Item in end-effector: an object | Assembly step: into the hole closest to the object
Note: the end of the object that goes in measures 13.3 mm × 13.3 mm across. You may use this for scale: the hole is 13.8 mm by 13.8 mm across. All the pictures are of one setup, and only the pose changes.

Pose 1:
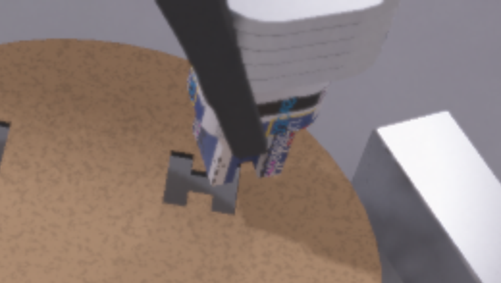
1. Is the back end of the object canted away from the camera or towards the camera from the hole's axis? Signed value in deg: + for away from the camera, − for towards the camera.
-6
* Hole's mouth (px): [202, 182]

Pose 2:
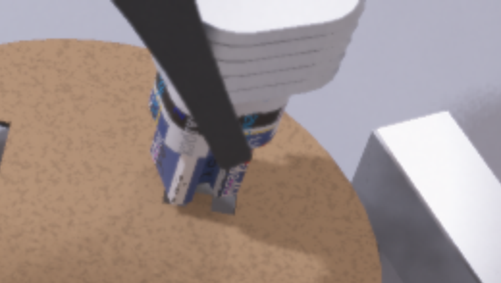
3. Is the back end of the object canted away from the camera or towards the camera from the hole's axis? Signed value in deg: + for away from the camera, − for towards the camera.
-1
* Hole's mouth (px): [202, 182]

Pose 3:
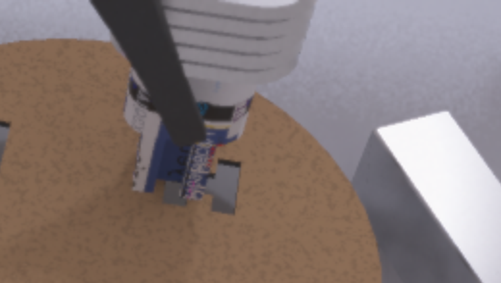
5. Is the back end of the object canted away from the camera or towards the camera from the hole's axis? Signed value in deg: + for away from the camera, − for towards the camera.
2
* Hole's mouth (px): [202, 182]

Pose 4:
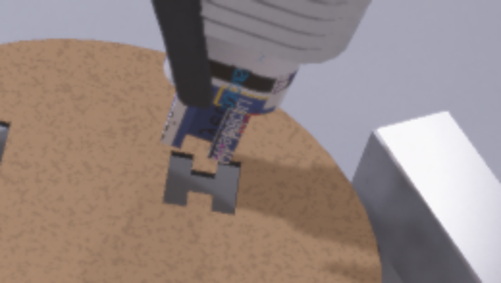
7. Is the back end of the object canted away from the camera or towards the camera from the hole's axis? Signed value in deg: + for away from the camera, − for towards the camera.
-3
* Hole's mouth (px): [202, 182]

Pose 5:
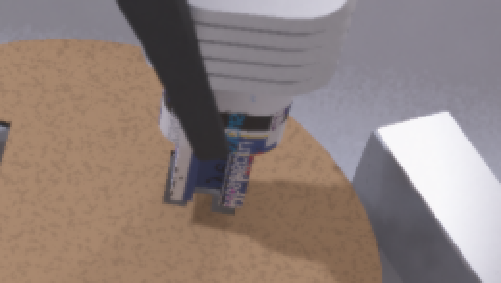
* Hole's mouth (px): [202, 182]
